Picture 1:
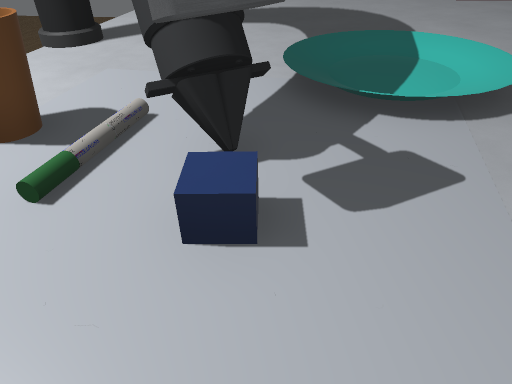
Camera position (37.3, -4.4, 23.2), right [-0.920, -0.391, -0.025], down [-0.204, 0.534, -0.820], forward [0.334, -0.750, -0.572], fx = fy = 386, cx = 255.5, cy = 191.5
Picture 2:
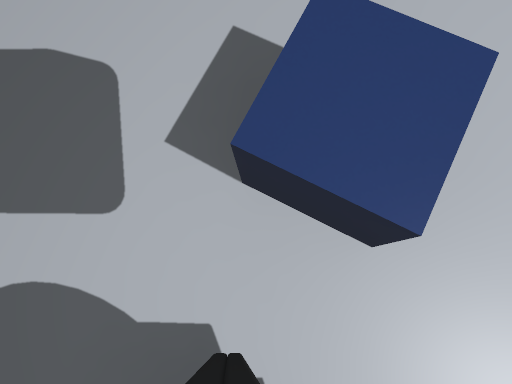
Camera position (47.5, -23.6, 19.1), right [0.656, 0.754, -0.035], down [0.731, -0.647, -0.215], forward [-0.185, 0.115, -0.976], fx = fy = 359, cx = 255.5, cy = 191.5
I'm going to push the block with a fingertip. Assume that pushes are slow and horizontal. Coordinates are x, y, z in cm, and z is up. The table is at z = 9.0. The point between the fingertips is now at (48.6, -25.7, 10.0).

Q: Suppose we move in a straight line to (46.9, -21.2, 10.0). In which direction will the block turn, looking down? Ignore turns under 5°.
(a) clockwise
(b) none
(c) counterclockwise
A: b

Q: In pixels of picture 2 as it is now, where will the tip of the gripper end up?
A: (320, 188)

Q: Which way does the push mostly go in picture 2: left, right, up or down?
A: up

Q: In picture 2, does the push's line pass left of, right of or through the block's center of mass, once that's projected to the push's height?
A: Through it

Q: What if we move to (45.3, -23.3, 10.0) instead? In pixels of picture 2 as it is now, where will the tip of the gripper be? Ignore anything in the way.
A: (221, 198)

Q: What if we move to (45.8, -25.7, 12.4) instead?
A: (119, 276)
